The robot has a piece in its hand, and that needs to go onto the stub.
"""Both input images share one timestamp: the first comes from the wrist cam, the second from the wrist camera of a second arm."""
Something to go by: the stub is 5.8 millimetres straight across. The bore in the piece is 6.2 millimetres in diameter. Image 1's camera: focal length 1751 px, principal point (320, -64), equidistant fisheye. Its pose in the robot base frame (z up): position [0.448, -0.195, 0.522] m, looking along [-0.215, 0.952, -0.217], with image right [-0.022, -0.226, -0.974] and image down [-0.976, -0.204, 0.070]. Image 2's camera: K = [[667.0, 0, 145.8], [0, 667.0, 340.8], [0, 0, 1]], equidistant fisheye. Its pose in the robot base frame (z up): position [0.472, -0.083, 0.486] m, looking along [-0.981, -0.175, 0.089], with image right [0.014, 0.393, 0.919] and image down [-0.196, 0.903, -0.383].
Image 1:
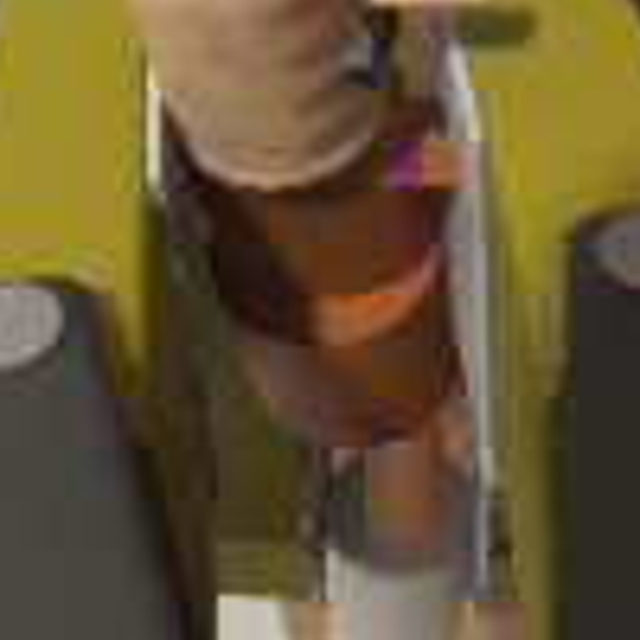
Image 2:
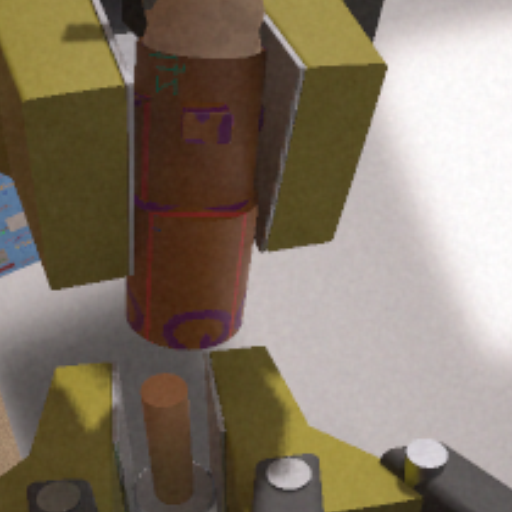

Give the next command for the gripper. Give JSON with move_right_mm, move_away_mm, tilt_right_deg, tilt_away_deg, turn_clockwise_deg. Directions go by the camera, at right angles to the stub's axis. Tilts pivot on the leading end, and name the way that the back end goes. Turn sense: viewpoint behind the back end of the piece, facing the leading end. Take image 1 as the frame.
{"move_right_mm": 3.2, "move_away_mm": 1.3, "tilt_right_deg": 7, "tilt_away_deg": 1, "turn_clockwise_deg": 0}
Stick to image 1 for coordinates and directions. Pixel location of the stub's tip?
(405, 403)
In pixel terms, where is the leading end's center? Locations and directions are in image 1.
(358, 354)
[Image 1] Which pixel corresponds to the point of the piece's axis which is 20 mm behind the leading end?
(311, 200)
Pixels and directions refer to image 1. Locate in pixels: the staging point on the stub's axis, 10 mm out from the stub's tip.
(409, 339)
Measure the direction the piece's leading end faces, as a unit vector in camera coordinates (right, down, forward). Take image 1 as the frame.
[0.14, 0.62, 0.78]
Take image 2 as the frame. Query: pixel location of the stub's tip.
(163, 389)
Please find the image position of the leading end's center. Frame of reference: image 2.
(184, 314)
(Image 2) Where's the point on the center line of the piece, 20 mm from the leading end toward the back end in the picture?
(195, 150)
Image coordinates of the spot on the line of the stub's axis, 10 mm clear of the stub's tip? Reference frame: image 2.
(157, 327)
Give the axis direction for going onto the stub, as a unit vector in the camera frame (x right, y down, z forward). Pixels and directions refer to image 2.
[0.09, 0.75, 0.66]
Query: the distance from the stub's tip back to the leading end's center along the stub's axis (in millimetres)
10.3
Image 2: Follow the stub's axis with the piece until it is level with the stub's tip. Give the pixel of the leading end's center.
(188, 379)
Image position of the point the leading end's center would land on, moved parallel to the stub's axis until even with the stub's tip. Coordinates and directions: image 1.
(358, 419)
